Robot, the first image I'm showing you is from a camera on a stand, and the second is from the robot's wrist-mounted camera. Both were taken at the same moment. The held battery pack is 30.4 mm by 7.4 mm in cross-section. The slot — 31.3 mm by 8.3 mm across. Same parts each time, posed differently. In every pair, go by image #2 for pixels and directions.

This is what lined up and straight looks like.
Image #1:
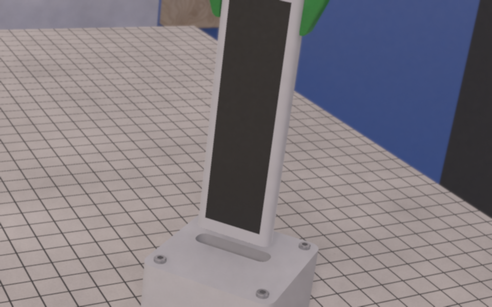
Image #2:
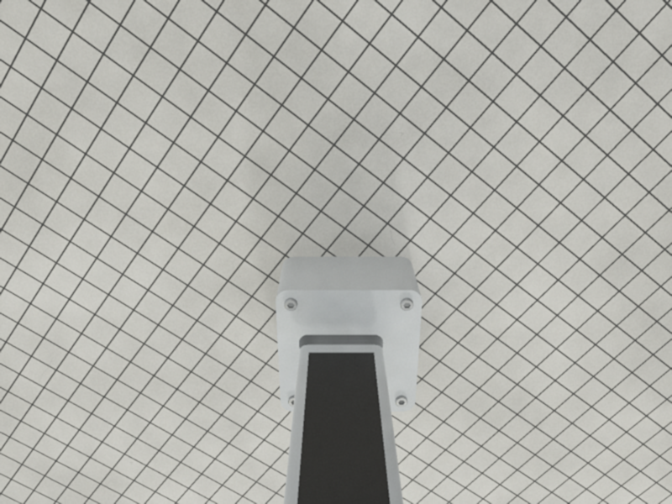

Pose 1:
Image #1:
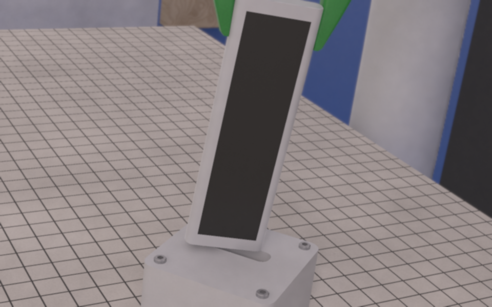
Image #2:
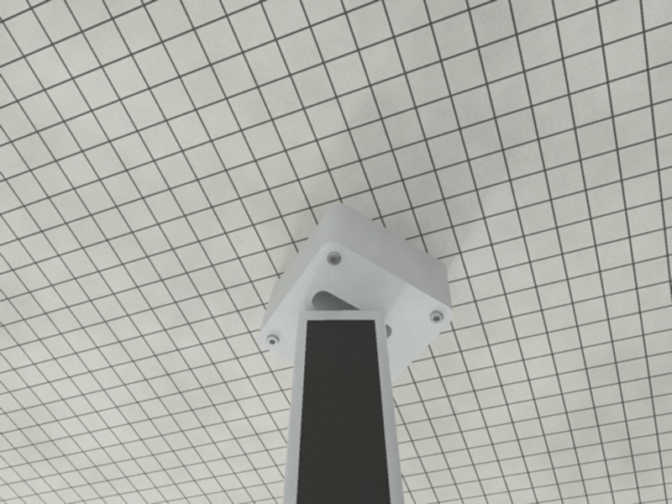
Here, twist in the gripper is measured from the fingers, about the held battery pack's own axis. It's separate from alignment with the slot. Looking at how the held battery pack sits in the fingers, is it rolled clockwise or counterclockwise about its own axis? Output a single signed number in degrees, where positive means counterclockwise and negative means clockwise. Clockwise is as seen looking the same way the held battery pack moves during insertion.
0
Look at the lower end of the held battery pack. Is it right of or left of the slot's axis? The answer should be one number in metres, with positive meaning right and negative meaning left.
-0.004
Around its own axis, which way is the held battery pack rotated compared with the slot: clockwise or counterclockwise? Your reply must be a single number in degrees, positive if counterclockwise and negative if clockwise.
32
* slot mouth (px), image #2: (352, 316)
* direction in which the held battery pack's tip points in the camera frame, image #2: [0.00, -0.57, 0.82]

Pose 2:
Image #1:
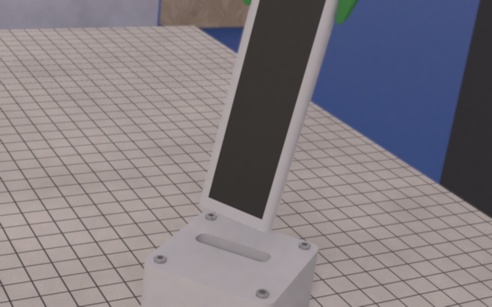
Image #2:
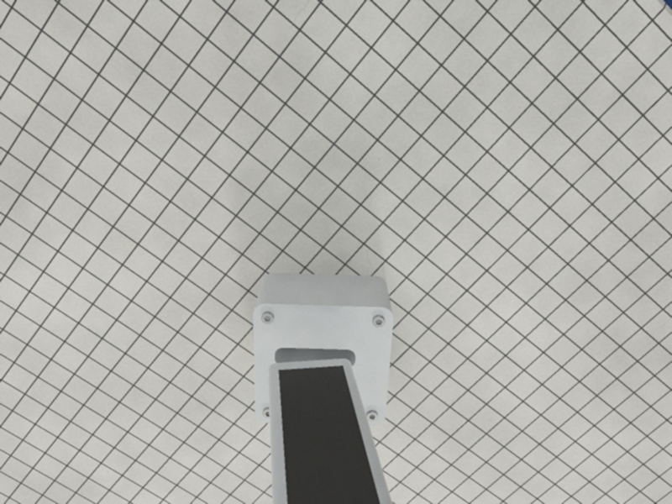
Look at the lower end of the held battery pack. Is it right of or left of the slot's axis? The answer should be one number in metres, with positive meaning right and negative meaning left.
-0.002
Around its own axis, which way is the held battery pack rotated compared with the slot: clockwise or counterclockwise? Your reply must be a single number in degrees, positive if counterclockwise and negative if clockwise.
2
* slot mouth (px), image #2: (315, 357)
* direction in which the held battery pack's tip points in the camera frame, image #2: [-0.13, -0.33, 0.94]

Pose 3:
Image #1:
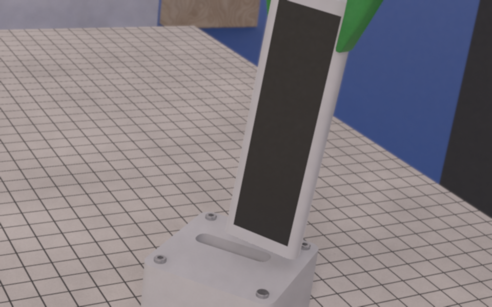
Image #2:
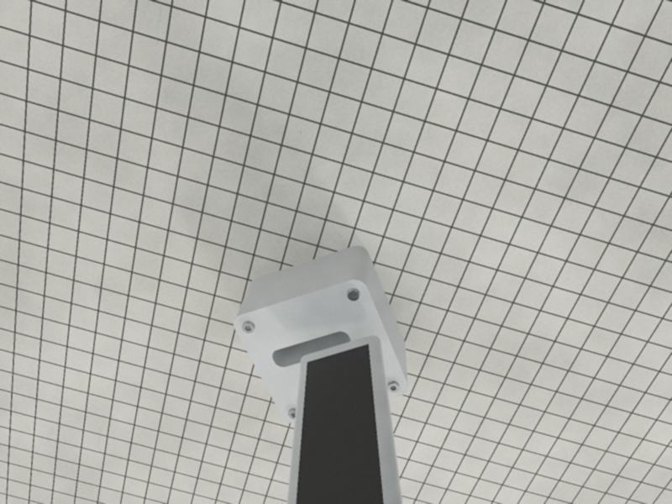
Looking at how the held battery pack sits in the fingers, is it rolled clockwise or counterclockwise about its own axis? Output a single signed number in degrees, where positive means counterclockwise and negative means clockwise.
19
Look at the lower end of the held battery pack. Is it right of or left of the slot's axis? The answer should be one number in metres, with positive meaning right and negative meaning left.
0.011
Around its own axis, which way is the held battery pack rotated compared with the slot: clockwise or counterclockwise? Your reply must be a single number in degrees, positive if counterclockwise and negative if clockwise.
-2
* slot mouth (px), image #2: (311, 349)
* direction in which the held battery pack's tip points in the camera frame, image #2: [0.00, -0.40, 0.91]

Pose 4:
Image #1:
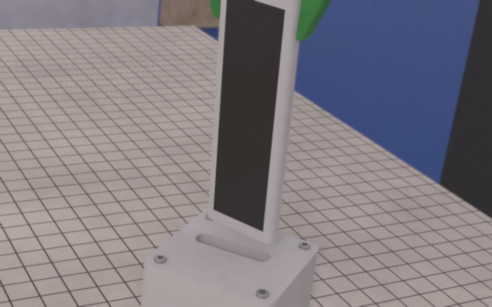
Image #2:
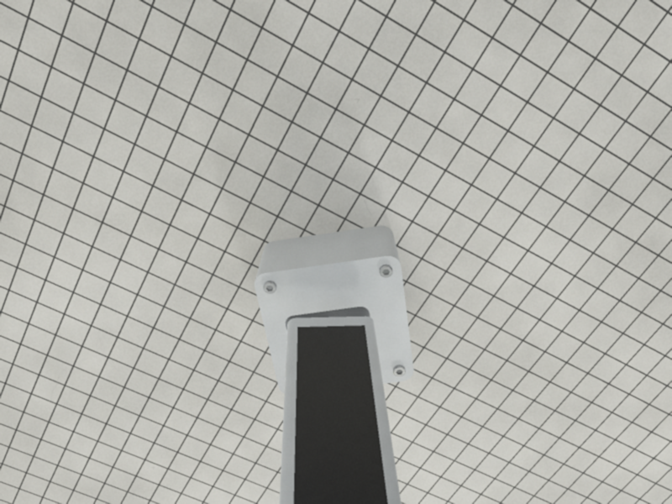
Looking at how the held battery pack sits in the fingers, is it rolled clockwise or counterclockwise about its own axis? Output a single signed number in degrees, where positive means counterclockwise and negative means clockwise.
0
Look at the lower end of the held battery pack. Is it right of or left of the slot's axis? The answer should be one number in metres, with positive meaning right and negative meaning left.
0.001
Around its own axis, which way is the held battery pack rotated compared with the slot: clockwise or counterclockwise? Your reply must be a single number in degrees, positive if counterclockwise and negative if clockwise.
-9
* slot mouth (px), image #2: (327, 320)
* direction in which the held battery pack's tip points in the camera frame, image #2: [-0.04, -0.54, 0.84]

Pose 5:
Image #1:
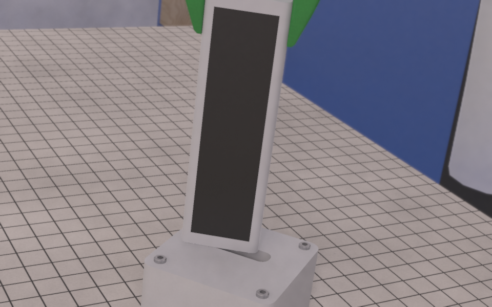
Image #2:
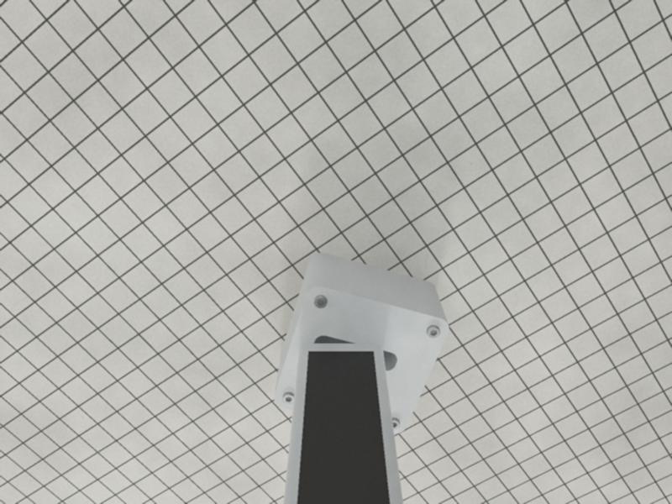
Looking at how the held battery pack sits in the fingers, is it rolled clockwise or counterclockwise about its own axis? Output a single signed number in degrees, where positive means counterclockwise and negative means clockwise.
0
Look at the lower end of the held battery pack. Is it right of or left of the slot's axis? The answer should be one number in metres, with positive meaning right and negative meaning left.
-0.005
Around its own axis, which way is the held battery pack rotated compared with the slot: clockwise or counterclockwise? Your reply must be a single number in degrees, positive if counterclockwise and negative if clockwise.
17
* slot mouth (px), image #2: (355, 353)
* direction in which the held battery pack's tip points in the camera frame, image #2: [0.00, -0.41, 0.91]
